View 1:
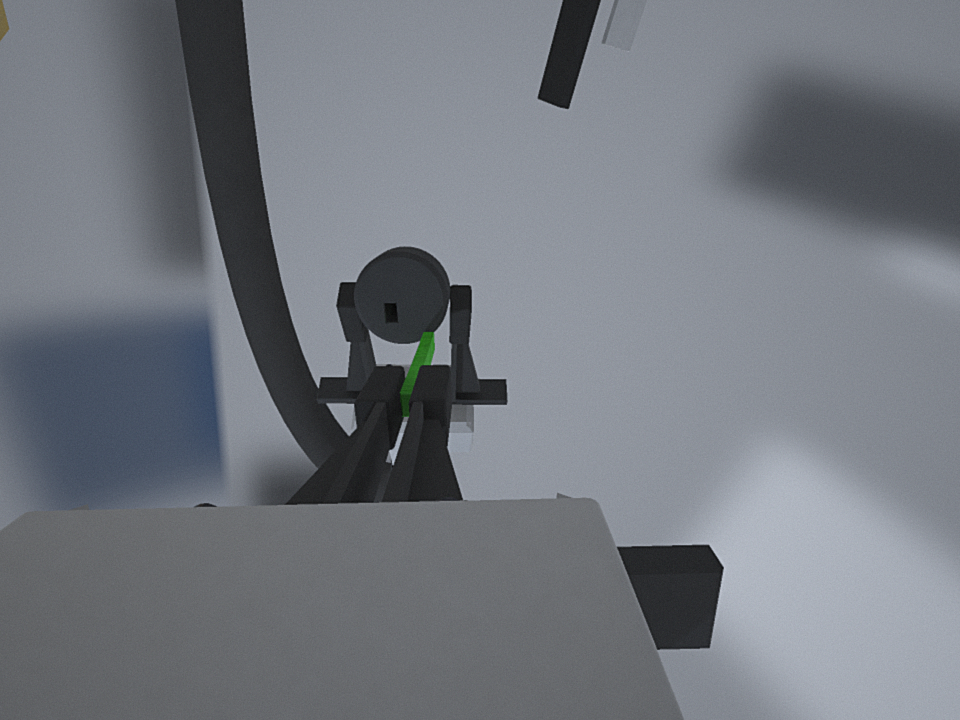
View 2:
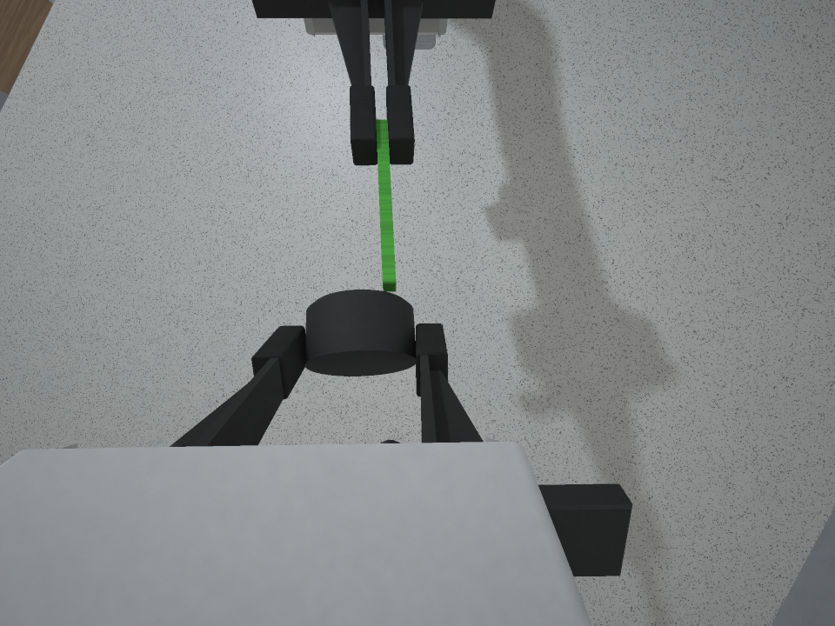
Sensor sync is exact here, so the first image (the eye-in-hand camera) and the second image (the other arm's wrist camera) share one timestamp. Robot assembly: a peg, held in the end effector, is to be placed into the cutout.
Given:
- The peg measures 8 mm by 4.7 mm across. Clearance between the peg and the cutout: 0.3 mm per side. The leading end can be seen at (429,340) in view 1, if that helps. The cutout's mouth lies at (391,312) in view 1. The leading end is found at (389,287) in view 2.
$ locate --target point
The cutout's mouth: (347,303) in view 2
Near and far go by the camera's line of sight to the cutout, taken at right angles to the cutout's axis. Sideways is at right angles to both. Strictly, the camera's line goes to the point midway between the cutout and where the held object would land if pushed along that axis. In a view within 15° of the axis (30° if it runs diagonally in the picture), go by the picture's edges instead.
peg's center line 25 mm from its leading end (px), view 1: (423,357)
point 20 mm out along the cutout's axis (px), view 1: (383,324)
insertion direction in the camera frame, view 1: [-0.01, -0.32, 0.95]
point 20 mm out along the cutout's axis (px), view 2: (347,256)
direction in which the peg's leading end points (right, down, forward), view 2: [0.07, 0.93, -0.35]
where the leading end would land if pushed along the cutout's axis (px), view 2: (389,288)
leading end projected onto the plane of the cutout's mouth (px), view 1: (429,340)
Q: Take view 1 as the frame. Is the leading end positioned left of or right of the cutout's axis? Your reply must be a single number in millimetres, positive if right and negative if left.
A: 20
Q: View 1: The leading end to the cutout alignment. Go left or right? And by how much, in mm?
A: 20 mm left
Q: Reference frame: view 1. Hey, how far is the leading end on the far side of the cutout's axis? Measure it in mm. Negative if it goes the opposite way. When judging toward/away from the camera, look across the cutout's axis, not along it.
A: 4
